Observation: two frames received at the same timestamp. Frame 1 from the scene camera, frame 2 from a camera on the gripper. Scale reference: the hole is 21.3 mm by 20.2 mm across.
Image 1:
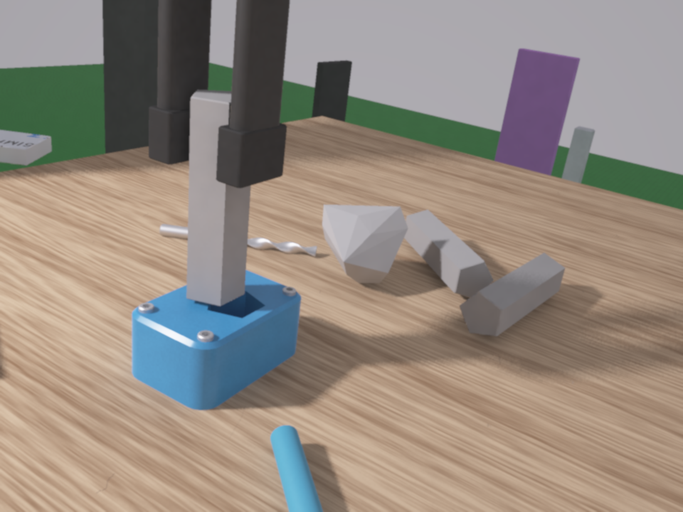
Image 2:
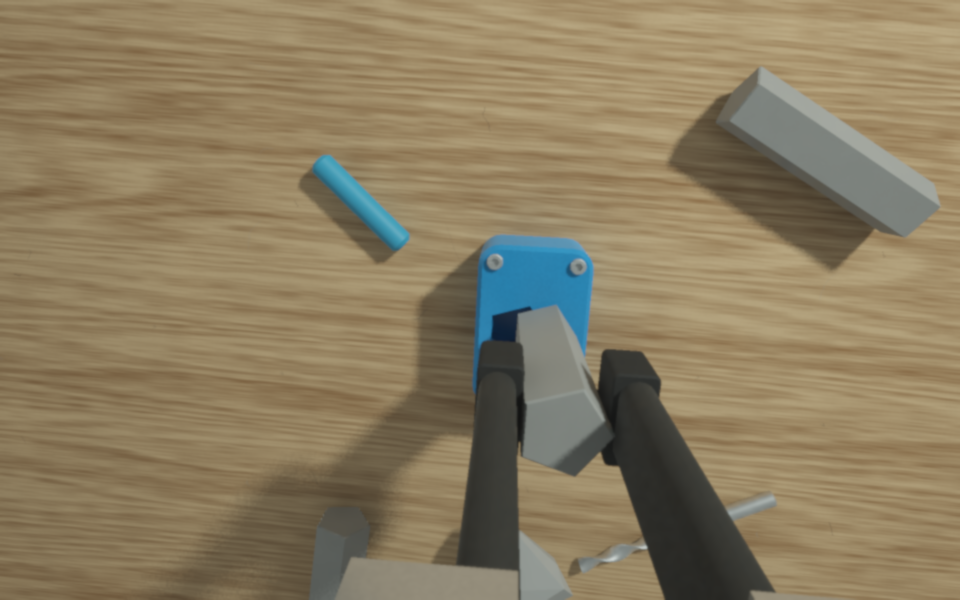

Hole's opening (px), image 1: [234, 303]
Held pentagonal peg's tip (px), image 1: [213, 293]
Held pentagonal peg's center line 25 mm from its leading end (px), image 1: [216, 229]
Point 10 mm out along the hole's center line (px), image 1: [236, 278]
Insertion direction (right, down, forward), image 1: [-0.12, 0.91, 0.39]
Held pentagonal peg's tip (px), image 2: [543, 333]
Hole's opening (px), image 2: [517, 335]
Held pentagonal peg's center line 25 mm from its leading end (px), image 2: [548, 359]
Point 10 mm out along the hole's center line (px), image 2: [517, 345]
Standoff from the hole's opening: 1.7 mm
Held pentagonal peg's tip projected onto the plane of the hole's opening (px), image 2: [542, 332]
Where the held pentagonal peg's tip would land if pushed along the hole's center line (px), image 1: [213, 297]
